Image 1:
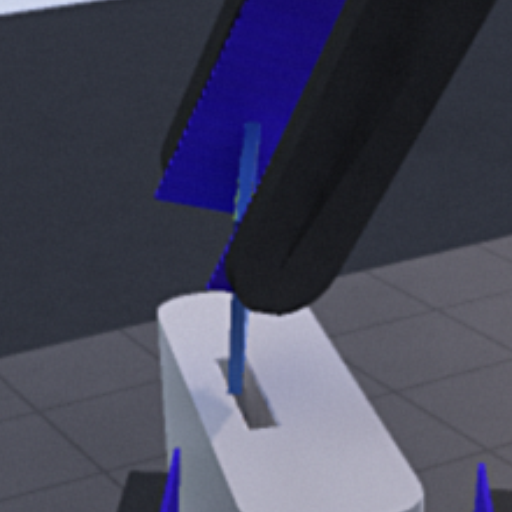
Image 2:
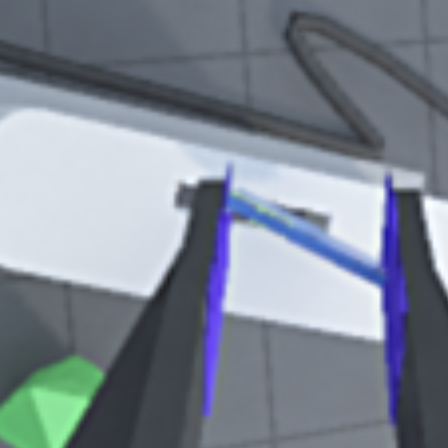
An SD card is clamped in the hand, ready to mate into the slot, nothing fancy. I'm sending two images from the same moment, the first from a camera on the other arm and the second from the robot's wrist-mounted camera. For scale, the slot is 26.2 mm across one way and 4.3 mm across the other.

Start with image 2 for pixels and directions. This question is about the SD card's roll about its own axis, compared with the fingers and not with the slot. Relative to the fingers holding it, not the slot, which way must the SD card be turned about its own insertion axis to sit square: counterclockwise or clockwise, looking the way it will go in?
Counterclockwise

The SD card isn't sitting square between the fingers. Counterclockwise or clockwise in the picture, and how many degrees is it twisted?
Clockwise, 25°

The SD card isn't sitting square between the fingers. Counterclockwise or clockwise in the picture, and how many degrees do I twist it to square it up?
Counterclockwise, 25°

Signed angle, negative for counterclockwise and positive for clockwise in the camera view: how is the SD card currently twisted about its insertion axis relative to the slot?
15°

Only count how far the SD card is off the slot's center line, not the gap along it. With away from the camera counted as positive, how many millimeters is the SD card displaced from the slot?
7 mm

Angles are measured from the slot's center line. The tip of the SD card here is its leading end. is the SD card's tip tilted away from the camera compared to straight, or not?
yes
